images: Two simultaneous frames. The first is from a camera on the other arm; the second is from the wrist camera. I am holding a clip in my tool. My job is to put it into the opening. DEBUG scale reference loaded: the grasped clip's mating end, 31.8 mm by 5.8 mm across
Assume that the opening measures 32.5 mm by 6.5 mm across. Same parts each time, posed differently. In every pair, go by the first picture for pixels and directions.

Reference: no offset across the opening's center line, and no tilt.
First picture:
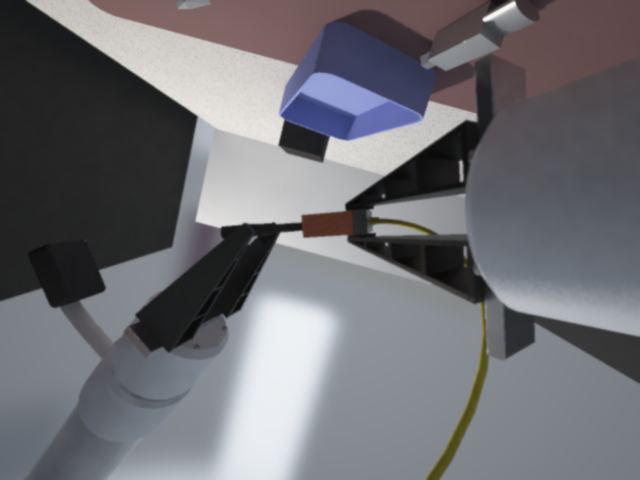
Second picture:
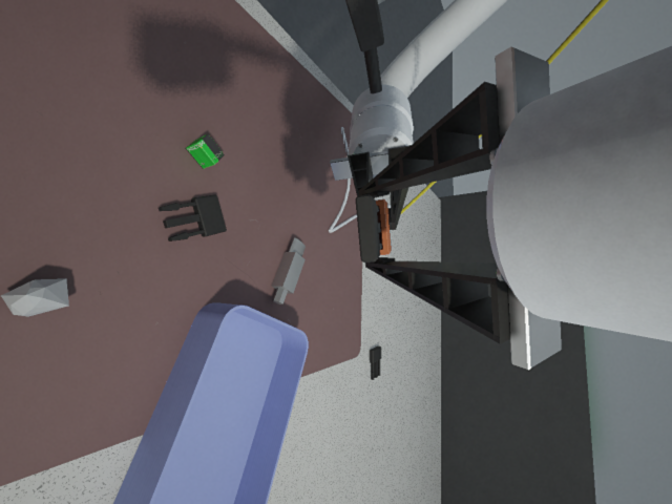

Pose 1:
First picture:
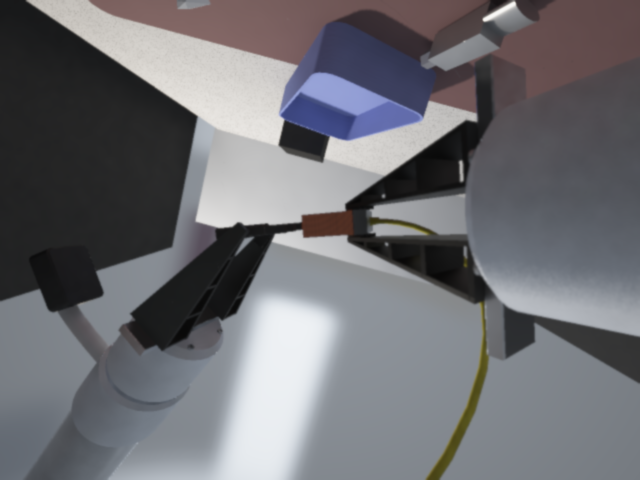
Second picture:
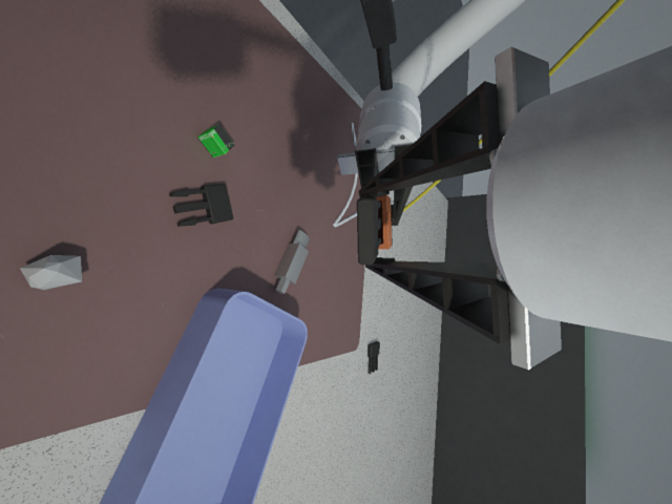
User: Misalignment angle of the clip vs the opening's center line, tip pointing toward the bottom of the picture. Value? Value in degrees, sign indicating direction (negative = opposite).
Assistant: 0
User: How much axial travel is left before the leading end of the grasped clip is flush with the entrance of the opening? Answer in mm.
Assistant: 12.3 mm
